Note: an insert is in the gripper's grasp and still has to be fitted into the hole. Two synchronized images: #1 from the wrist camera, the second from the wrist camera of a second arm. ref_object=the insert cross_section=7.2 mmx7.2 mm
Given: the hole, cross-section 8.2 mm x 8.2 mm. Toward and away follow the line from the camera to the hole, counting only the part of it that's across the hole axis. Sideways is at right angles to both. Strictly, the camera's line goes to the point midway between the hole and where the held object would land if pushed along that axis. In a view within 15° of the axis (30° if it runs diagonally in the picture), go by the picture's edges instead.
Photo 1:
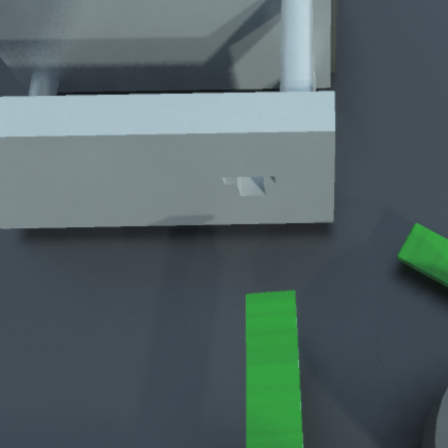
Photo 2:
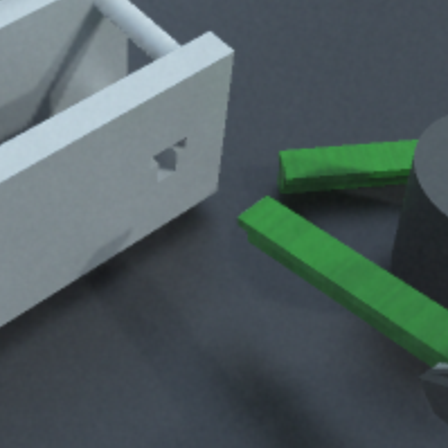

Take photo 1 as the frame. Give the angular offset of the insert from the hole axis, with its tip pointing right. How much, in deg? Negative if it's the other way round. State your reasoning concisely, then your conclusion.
Tip at (272, 300)
20 mm back along its center line: (276, 442)
If it were straight, that would be at (269, 447)
The difference has a component of 5.8 px right
At about 7.41 px/mm, that's 5.8 / 7.41 = 0.8 mm
Its tail end leans asin(0.8 / 20) = 2° that way, so its tip points left
Final answer: -2
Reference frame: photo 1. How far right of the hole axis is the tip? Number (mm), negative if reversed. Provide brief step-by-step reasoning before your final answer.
Tip at (272, 300), hole at (251, 186)
Gap along the axis ≈ 18.2 mm
Pushed straight in, it lands at (274, 187)
Its miss has a component of 23.1 px right
Scale that way ≈ 6.2 px/mm
Offset = 23.1 / 6.2 = 3.7 mm
Final answer: 3.7
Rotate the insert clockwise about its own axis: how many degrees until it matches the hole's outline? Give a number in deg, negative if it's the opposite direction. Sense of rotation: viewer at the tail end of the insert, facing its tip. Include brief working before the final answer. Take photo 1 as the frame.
Across its tip, its midline runs from (248, 302) to (296, 299)
Matched to the hole, that would run from (248, 302) to (296, 299)
So it's rolled about 0°
Final answer: 0
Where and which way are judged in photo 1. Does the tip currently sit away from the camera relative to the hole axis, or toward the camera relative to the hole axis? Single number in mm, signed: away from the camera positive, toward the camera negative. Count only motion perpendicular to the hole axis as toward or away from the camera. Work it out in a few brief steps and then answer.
Photo 1: tip at (272, 300), hole at (251, 186)
Photo 2: tip at (252, 220), hole at (167, 162)
Let g be the gap along the axis, d the offset away from photo 1's camera, and s the offset to the right in photo 1
s ≈ 3.7 mm
In photo 1 it looks 17.0 mm out along the axis: 0.93 g + 0.37 d - 0.01 s = 17.0
In photo 2 it looks -2.8 mm across the axis (down is positive): 0.58 d - 0.82 s = -2.8
Solving: g = 18.2 mm, d = 0.4 mm
Final answer: 0.4
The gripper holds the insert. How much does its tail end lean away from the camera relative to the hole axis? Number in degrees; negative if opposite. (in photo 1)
-11
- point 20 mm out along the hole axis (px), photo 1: (246, 312)
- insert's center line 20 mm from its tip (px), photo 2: (343, 281)
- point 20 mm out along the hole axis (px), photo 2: (243, 235)
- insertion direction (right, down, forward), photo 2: [-0.60, -0.59, 0.54]
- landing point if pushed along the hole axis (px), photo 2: (183, 155)
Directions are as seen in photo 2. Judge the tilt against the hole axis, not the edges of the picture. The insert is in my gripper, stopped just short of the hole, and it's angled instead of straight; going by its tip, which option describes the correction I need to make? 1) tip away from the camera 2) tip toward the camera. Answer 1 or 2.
2
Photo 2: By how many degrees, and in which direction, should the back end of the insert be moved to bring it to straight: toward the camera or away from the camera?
8°, away from the camera
